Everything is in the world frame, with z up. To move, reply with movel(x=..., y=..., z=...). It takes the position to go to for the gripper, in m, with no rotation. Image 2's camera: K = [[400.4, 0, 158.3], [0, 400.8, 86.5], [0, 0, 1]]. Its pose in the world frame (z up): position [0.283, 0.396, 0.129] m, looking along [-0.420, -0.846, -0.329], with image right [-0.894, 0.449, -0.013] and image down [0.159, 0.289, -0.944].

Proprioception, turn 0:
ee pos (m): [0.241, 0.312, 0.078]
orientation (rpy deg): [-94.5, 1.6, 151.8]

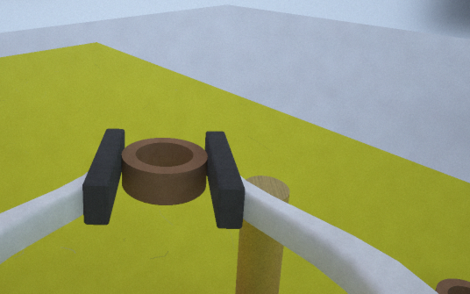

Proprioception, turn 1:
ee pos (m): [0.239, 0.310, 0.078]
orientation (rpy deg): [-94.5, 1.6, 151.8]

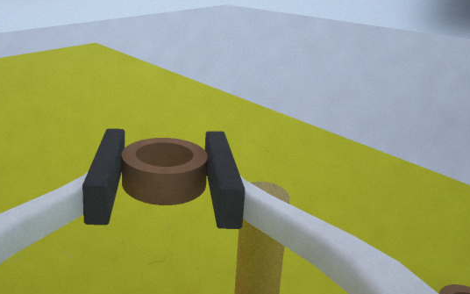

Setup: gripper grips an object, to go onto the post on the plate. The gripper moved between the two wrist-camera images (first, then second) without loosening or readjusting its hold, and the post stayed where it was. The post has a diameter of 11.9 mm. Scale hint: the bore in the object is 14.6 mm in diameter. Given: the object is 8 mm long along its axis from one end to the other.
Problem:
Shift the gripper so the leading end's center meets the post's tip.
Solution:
movel(x=0.218, y=0.324, z=0.077)
